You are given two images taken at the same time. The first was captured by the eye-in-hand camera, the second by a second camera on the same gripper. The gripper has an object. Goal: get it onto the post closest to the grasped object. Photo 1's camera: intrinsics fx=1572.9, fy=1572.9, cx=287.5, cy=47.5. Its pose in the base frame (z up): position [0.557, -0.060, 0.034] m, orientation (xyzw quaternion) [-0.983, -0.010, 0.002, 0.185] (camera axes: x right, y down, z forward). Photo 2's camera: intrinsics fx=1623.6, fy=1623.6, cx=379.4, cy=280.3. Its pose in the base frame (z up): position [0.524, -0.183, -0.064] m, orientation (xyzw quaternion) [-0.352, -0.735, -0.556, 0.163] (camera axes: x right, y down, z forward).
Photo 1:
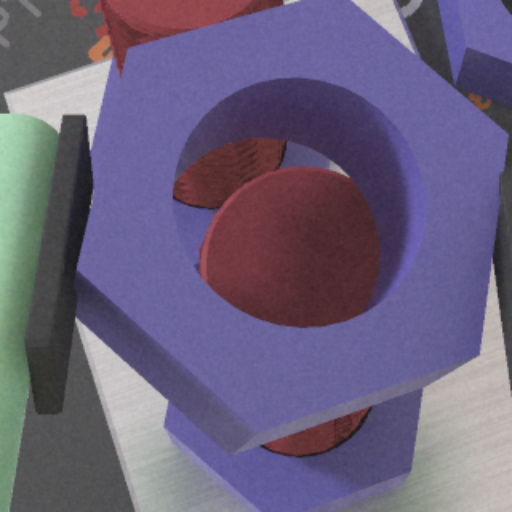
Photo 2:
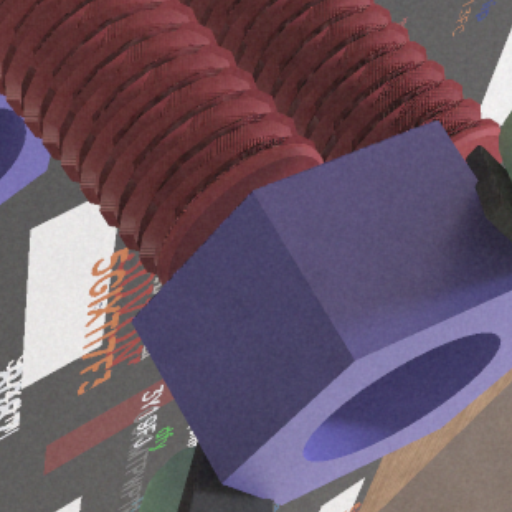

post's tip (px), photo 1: [303, 263]
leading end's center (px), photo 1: [268, 247]
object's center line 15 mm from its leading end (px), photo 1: [291, 213]
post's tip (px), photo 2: [247, 226]
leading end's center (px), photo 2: [309, 246]
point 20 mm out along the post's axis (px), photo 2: [358, 354]
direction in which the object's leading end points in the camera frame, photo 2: [-0.50, -0.81, 0.31]
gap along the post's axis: 7 mm
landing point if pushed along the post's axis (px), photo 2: [270, 202]
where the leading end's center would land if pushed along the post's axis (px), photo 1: [268, 263]
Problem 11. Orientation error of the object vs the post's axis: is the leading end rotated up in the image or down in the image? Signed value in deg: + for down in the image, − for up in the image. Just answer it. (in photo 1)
-0.9
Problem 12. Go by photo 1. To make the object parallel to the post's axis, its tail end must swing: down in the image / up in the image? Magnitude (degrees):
0.9° up
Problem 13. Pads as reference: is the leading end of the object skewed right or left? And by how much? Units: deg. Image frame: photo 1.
9.5° left
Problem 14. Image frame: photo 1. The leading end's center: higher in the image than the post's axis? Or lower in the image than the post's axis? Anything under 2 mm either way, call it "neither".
neither
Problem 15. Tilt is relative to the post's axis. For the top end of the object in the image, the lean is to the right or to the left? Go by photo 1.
right
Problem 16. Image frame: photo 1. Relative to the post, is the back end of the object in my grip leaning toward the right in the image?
Yes
